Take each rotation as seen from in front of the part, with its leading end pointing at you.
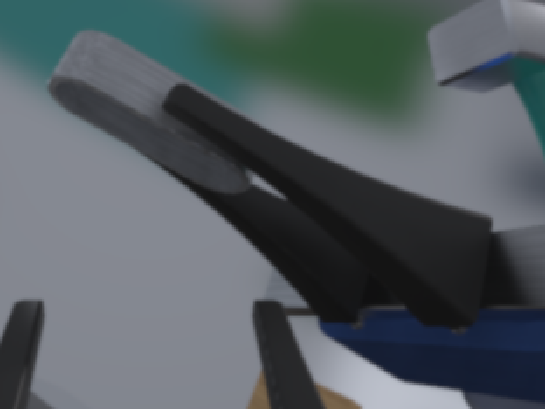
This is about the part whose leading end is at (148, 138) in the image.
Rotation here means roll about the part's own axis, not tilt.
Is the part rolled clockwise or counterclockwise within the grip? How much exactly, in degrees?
counterclockwise, 4°
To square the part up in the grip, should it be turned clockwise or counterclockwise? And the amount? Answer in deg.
clockwise, 4°
